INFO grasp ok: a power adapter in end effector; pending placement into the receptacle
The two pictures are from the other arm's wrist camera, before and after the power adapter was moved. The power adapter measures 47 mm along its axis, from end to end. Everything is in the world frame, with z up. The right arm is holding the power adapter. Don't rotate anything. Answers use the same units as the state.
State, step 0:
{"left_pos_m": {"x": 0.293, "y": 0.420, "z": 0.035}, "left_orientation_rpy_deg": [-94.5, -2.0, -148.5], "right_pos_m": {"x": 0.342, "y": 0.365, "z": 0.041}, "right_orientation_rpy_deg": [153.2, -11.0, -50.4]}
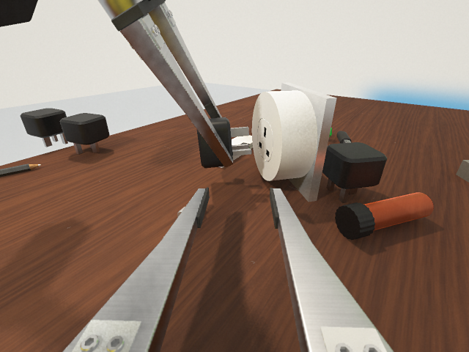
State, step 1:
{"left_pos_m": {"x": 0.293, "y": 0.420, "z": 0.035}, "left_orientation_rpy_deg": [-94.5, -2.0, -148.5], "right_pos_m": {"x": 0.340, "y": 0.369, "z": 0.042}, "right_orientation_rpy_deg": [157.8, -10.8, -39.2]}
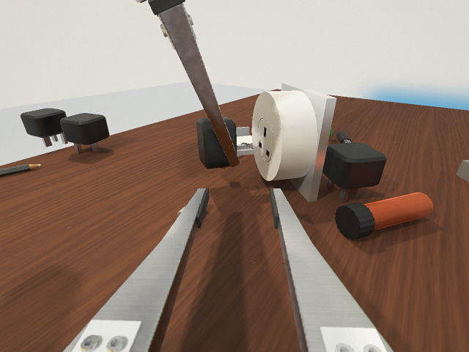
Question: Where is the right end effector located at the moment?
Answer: {"x": 0.340, "y": 0.369, "z": 0.042}
